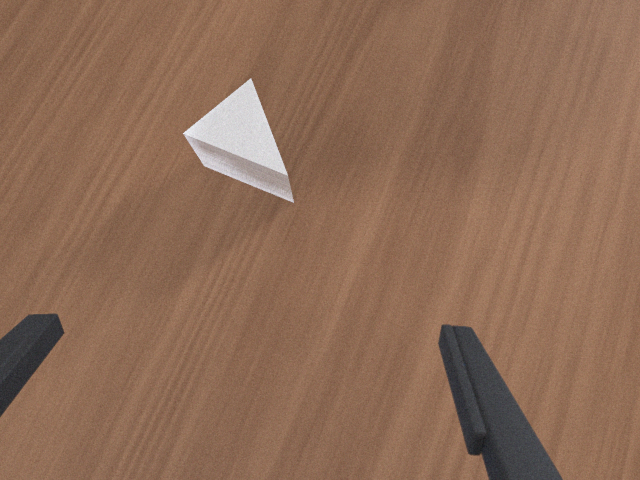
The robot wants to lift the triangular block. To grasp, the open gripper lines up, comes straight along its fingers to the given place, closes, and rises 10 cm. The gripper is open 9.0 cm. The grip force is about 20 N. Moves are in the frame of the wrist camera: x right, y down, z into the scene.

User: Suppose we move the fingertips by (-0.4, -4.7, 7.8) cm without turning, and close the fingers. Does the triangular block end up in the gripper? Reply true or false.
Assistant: true

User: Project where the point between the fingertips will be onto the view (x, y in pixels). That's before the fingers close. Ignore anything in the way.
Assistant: (268, 177)

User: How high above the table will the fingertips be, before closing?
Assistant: 1.4 cm

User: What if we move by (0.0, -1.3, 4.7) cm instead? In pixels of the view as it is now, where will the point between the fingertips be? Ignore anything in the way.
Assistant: (270, 262)
